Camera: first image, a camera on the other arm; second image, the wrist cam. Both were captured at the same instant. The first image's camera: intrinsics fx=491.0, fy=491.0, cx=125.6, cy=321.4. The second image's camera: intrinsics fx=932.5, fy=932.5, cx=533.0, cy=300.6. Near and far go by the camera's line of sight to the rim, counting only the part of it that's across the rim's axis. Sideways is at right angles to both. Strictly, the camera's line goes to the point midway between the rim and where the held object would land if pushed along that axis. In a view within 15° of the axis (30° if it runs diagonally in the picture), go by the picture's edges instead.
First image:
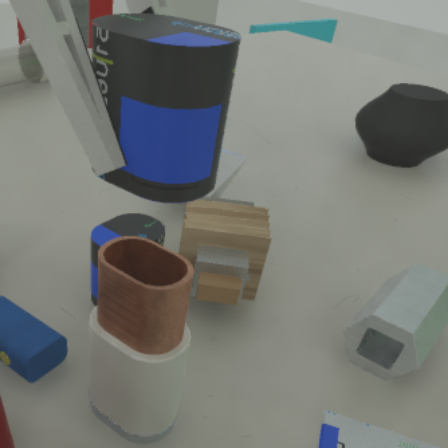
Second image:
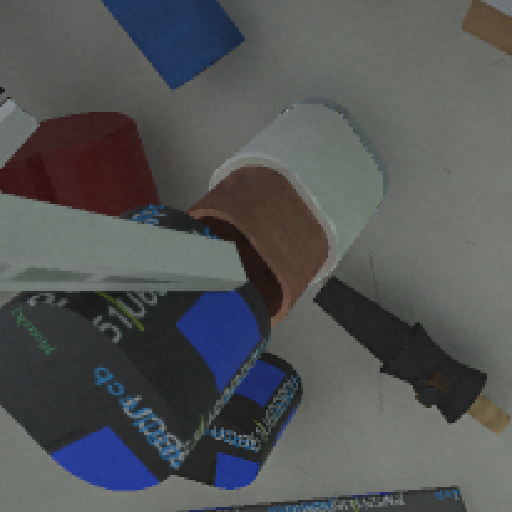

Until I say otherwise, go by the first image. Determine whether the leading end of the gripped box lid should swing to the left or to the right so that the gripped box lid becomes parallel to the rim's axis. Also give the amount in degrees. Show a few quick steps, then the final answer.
Leading end at [152, 174]
30 mm back along its center line: [164, 34]
If it were straight, that would be at [164, 33]
The difference has a component of 0.4 px to the left
At about 4.94 px/mm, that's 0.4 / 4.94 = 0.1 mm
Its rear end leans asin(0.1 / 30) = 0° that way
So: 0 degrees

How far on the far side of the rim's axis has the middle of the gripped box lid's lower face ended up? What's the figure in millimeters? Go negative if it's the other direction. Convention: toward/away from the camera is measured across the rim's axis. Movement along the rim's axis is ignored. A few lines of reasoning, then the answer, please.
The first image: leading end at [152, 174], rim at [145, 261]
The second image: leading end at [186, 291], rim at [229, 272]
Let g be the gap along the axis, d the offset away from the first image's camera, and s the offset to the right in the first image
s ≈ 0.0 mm
In the first image it looks 20.9 mm out along the axis: 0.83 g + 0.56 d = 20.9
In the second image it looks 6.6 mm out along the axis: 0.61 g - 0.73 d - 0.31 s = 6.6
Solving: g = 20.0 mm, d = 7.7 mm
So: 7.7

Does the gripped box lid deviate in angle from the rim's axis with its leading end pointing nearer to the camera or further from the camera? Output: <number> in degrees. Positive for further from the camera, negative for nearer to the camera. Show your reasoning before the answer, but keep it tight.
If it were straight, the gripped box lid would be seen about 66° from end-on
It's seen about 66° from end-on
Its rear end leans 66 - 66 = 0°
So: 0

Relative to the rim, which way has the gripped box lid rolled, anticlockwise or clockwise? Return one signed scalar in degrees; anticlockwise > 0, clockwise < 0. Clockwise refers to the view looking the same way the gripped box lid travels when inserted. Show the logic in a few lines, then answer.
Across its leading end, its midline runs from [106, 154] to [204, 196]
Matched to the rim, that would run from [106, 154] to [204, 196]
So it's rolled about 0°
So: 0

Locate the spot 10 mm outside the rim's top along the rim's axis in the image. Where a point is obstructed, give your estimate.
[148, 226]

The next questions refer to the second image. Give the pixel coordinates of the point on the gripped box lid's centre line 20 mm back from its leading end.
[123, 357]

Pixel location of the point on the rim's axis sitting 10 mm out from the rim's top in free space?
[205, 298]

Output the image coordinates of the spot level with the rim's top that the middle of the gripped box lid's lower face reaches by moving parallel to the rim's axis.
[237, 238]

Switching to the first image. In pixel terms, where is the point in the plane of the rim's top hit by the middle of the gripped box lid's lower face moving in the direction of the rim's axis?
[146, 245]

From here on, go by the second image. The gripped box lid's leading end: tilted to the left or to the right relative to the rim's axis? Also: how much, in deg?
0 degrees

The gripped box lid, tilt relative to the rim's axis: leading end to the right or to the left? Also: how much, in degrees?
0 degrees
